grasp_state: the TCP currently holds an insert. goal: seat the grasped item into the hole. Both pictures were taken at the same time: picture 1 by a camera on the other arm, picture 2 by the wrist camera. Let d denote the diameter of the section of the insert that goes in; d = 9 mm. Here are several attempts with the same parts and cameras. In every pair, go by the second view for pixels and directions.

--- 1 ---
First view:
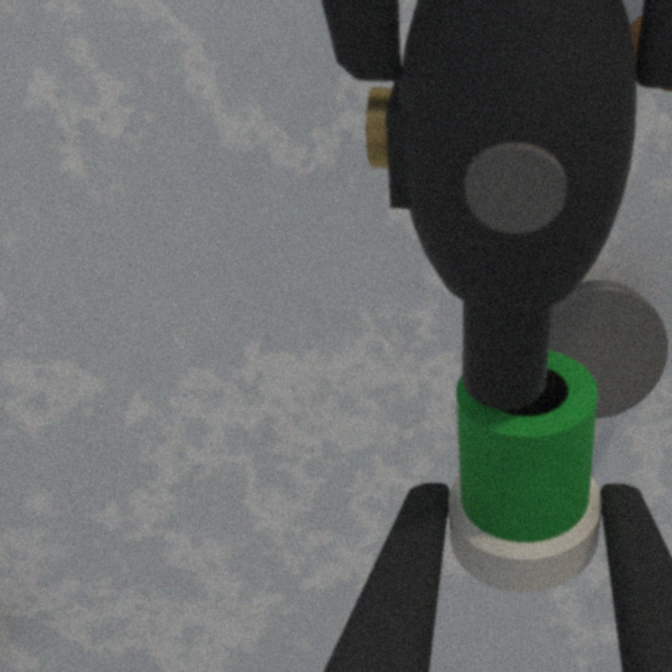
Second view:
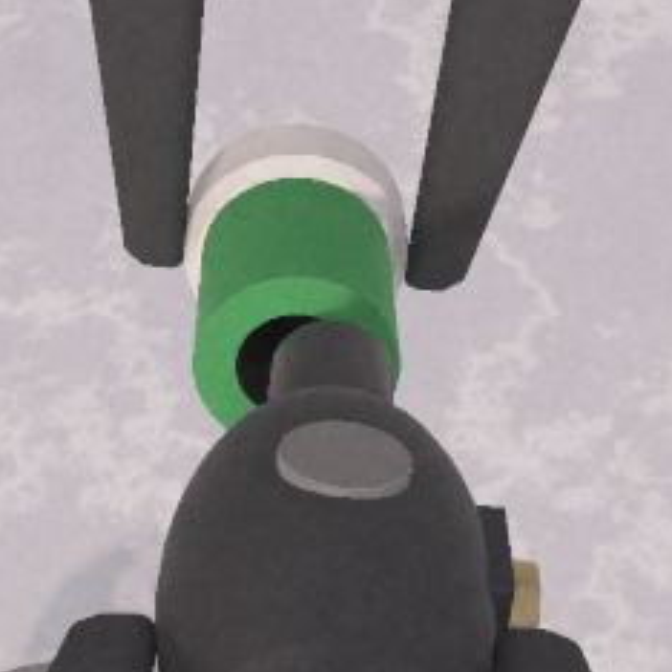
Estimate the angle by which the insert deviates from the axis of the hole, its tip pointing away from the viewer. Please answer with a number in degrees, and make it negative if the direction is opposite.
5
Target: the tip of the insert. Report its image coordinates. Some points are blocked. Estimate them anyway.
[331, 371]
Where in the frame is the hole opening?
[296, 367]
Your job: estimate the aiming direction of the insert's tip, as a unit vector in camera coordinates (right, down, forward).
[0.01, -0.43, 0.90]

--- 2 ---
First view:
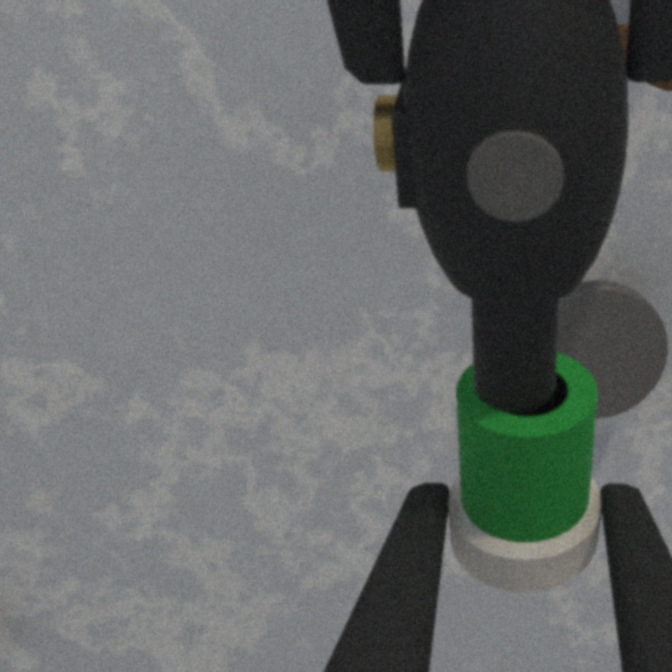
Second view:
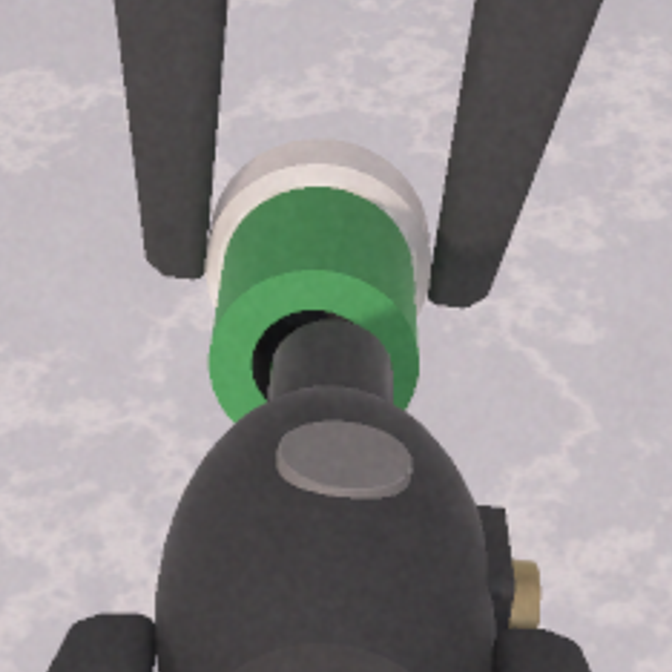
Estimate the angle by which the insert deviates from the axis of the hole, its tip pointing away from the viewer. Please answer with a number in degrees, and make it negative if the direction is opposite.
0
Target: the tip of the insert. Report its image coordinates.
[331, 371]
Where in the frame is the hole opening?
[313, 365]
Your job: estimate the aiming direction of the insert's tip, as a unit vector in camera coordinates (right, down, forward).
[0.01, -0.43, 0.90]

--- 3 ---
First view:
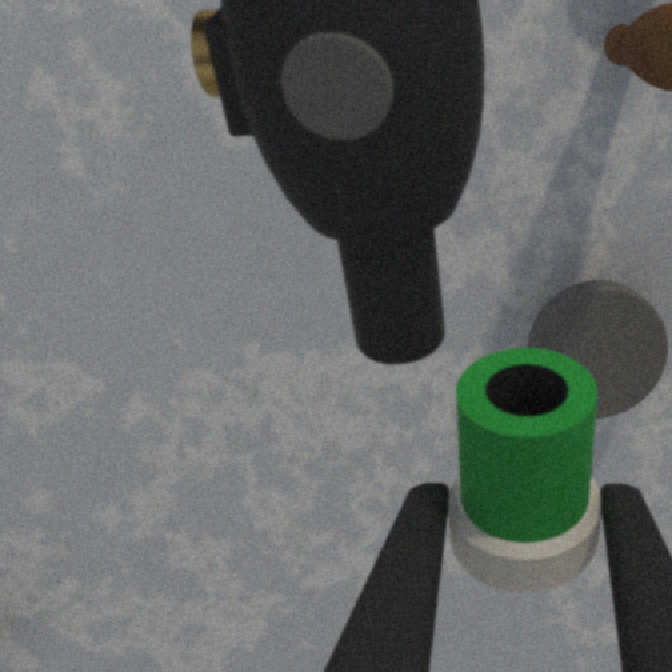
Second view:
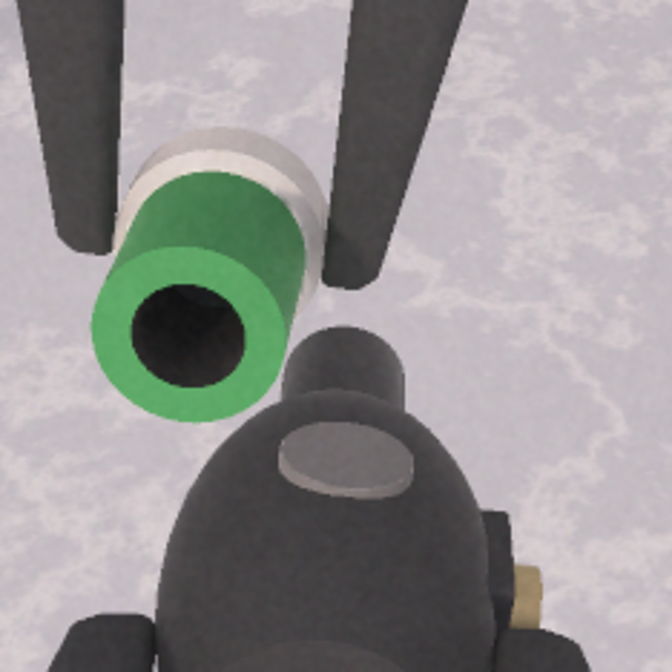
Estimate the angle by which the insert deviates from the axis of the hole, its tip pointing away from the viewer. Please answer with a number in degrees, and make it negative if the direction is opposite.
1
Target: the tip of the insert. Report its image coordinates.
[344, 378]
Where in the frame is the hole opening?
[188, 336]
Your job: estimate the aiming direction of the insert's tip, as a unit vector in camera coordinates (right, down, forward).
[0.04, -0.42, 0.91]

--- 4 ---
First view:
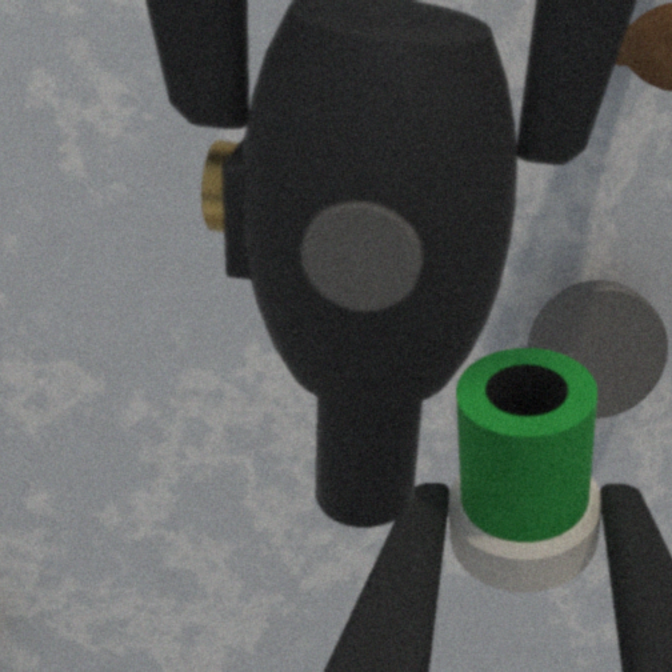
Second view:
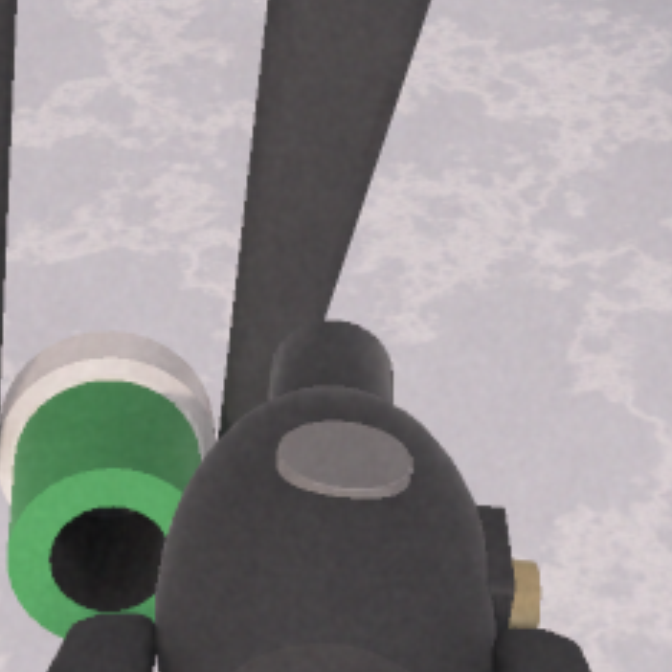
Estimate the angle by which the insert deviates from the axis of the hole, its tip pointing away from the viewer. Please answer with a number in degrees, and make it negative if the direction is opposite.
-3
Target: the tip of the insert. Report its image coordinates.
[331, 371]
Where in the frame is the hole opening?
[110, 559]
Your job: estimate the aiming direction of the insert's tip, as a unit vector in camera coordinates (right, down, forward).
[0.01, -0.43, 0.90]

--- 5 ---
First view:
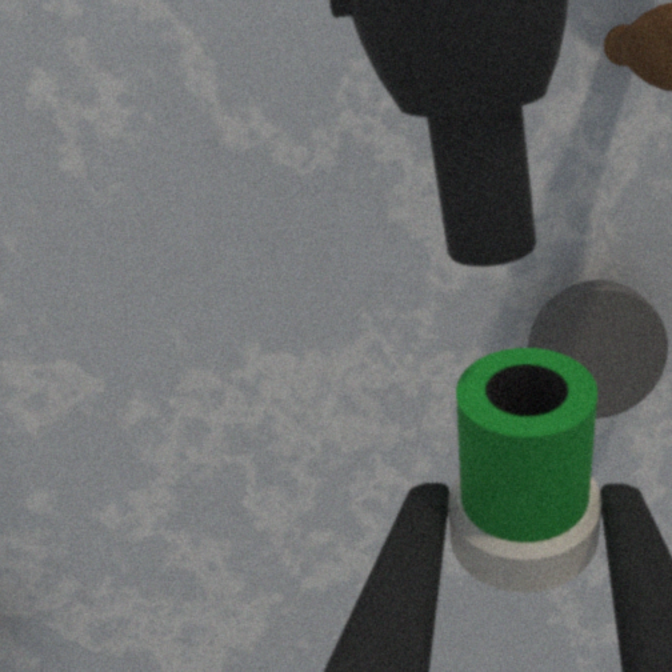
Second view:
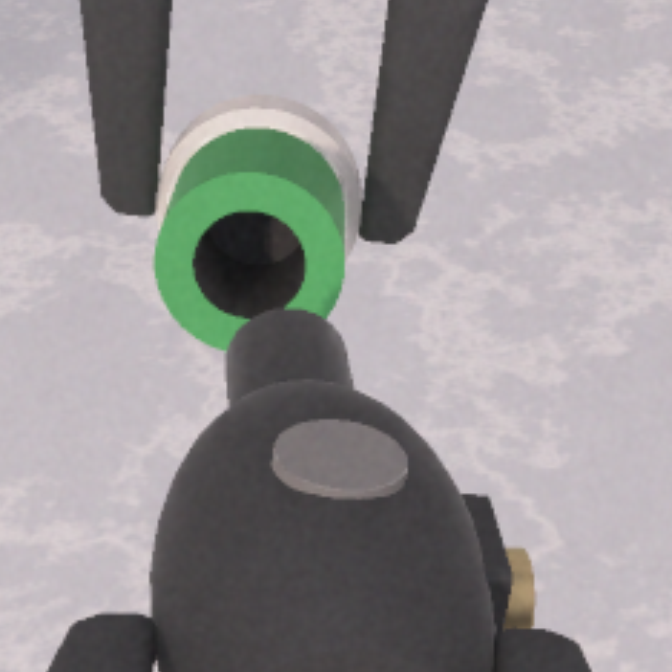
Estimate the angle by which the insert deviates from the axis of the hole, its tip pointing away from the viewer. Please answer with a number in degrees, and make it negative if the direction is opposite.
-8
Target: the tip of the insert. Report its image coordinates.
[285, 359]
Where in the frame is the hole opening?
[249, 265]
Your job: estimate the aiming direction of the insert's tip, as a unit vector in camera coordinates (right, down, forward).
[-0.09, -0.46, 0.88]
